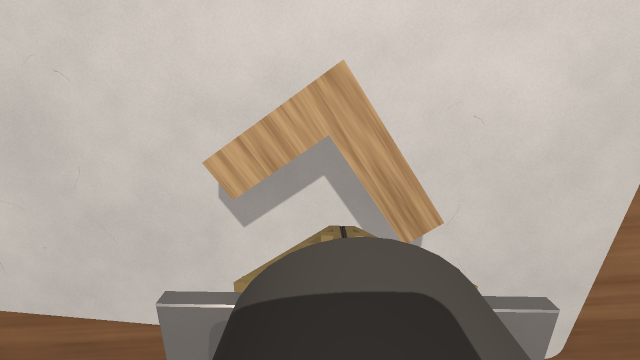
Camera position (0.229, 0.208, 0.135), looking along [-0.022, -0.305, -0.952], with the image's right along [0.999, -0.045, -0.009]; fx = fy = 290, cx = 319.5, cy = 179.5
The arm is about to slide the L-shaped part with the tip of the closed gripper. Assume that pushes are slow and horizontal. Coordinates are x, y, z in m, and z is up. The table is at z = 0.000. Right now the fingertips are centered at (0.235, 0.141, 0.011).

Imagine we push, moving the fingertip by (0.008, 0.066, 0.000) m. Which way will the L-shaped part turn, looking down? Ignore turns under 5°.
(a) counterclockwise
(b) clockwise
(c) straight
a

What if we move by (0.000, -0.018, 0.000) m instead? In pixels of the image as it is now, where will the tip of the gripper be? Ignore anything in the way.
(342, 265)
